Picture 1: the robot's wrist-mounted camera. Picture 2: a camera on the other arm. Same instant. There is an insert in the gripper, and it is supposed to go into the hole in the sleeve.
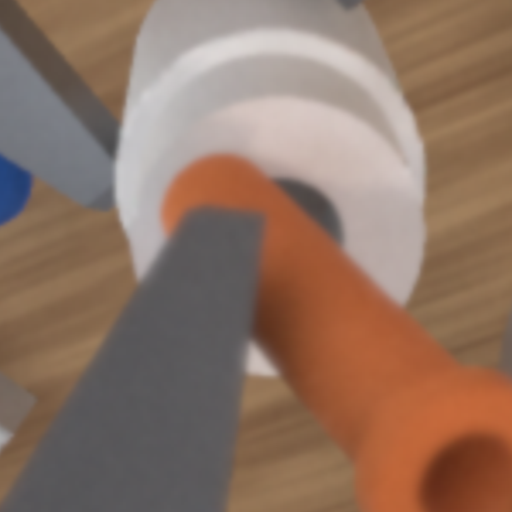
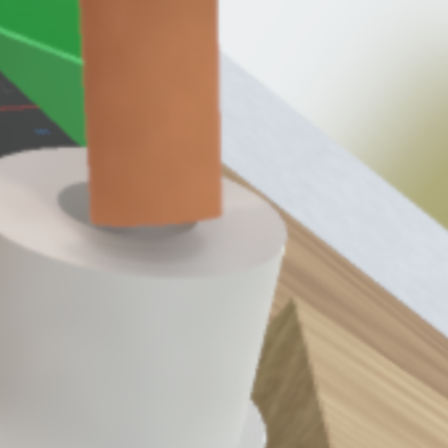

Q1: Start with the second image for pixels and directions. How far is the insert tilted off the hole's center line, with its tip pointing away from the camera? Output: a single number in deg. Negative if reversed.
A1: -16
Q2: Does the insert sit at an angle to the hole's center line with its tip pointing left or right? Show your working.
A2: Tip at (156, 218)
10 mm back along its center line: (148, 7)
If it were straight, that would be at (191, 16)
The difference has a component of 43.3 px left
At about 20.85 px/mm, that's 43.3 / 20.85 = 2.1 mm
Its tail end leans asin(2.1 / 10) = 12° that way, so its tip points right
Answer: Right
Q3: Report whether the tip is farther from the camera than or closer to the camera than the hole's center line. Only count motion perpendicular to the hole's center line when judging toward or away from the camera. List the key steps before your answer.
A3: The second image: tip at (156, 218), hole at (127, 207)
The first image: tip at (216, 207), hole at (279, 239)
Let g be the gap along the axis, d the offset away from the second image's camera, and s the offset to the right in the second image
s ≈ 1.6 mm
In the second image it looks -0.3 mm out along the axis: 0.93 g + 0.36 d = -0.3
In the first image it looks -2.3 mm out along the axis: 0.31 g + 0.83 d + 0.47 s = -2.3
Solving: g = 1.3 mm, d = -4.2 mm
Answer: Closer
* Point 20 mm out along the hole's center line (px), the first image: (295, 365)
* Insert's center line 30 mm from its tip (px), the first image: (440, 450)
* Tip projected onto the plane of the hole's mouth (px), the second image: (152, 242)
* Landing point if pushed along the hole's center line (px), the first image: (216, 200)
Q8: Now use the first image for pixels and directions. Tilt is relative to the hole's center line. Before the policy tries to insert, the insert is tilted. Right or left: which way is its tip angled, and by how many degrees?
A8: Left, 19 degrees
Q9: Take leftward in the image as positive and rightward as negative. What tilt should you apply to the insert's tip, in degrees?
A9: -19°
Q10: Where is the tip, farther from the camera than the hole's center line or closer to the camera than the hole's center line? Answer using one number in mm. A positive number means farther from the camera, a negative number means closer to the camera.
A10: -2.7
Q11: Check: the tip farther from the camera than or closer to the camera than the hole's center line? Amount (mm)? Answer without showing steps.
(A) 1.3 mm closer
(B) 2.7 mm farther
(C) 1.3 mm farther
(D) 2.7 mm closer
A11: D
